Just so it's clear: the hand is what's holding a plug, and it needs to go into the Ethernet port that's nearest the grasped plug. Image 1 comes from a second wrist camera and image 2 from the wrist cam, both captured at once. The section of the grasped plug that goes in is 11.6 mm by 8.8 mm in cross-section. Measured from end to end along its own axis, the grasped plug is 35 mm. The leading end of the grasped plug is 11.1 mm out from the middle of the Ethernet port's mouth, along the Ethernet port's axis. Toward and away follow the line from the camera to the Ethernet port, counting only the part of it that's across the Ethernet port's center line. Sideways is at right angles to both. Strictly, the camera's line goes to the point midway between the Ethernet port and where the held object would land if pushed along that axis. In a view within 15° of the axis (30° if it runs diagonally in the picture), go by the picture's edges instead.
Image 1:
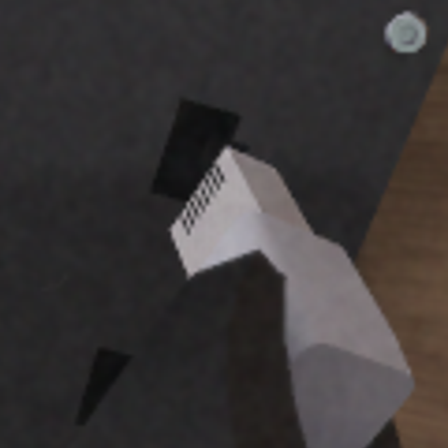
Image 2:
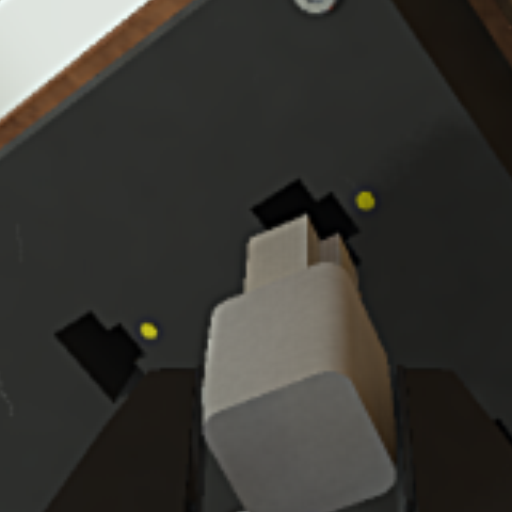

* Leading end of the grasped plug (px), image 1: [221, 198]
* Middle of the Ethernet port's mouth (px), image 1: [195, 154]
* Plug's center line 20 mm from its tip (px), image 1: [276, 309]
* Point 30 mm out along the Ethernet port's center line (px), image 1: [214, 270]
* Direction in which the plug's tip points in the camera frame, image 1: [-0.31, -0.62, 0.72]
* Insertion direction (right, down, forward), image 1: [-0.14, -0.50, 0.85]
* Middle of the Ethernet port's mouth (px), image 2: [306, 235]
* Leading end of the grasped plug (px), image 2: [300, 272]
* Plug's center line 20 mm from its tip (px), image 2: [300, 364]
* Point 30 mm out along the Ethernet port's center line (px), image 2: [232, 375]
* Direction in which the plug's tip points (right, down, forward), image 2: [0.00, -0.51, 0.86]
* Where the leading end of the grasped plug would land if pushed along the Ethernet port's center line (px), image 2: [323, 226]
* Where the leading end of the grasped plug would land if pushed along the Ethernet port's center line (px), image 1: [214, 160]

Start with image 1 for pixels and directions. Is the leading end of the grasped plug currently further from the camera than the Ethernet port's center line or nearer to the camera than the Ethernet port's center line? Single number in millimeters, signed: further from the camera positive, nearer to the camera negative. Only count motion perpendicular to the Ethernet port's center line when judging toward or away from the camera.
1

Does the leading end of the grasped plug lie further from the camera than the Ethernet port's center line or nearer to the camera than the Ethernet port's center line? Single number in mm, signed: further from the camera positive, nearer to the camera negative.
1

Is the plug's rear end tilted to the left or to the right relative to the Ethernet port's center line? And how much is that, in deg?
9° right

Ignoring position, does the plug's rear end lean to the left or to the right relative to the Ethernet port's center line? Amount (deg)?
9° right

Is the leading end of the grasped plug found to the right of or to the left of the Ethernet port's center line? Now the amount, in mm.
2 mm right

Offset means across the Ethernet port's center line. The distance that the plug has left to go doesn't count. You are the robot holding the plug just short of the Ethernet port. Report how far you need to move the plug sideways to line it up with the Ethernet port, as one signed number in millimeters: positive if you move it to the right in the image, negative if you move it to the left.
-2 mm

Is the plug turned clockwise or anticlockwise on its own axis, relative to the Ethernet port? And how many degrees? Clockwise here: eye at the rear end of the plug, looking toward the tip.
13° clockwise

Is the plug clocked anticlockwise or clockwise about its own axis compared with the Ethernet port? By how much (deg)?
13° clockwise

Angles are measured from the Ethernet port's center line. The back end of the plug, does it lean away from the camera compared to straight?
Yes

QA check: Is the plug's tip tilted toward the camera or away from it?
The tip is tilted 11° toward the camera.
